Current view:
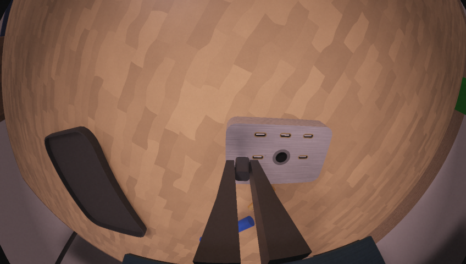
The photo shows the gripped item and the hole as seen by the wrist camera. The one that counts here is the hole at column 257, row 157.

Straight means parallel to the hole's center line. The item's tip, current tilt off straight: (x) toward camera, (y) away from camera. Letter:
y

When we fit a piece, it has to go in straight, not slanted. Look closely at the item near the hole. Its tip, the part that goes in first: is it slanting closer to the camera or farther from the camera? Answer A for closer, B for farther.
B

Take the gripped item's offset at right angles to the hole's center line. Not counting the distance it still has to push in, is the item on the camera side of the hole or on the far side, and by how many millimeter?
On the camera side, 4 mm.

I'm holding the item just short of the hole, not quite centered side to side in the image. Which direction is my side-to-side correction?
Rightward.

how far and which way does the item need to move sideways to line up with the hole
12 mm right

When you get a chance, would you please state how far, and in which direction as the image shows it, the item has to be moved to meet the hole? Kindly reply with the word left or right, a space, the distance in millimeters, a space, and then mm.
right 12 mm
